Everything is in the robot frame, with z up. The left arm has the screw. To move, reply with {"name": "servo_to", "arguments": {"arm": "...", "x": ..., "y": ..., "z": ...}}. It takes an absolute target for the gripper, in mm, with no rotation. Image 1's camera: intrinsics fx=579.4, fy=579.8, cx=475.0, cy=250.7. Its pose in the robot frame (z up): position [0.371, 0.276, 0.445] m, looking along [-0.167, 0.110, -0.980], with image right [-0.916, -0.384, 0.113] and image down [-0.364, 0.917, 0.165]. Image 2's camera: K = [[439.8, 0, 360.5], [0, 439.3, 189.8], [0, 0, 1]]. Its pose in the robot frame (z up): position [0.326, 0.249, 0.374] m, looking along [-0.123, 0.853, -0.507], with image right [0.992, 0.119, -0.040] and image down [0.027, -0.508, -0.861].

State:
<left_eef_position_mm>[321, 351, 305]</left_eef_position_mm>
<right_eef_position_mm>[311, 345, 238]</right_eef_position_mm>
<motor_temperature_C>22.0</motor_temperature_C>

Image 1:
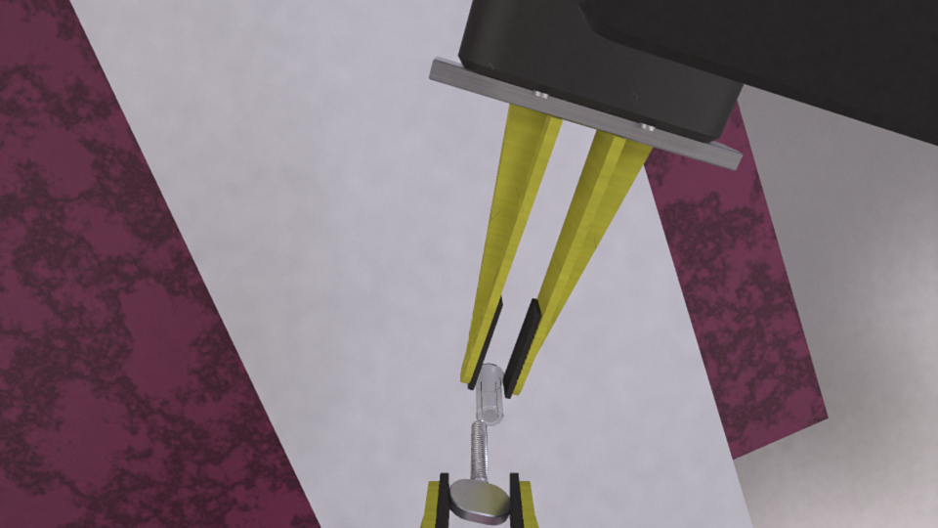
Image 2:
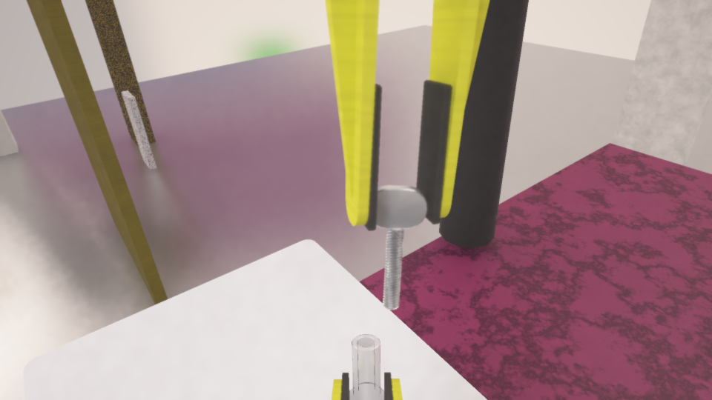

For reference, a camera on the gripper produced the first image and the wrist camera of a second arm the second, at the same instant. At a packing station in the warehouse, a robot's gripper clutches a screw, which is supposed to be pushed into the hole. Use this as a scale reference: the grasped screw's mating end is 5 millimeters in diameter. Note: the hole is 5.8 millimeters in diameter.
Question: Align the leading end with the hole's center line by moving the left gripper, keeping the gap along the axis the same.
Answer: {"name": "servo_to", "arguments": {"arm": "left", "x": 312, "y": 361, "z": 302}}
